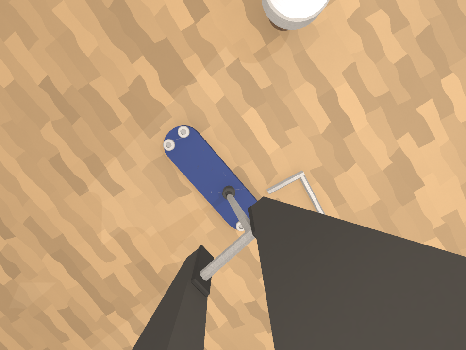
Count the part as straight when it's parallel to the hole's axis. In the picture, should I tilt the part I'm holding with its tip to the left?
No

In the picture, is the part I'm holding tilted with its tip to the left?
Yes

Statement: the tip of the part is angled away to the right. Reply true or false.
false

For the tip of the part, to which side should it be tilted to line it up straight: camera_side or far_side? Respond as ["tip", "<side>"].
["tip", "camera_side"]

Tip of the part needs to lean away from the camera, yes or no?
No

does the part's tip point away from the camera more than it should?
yes
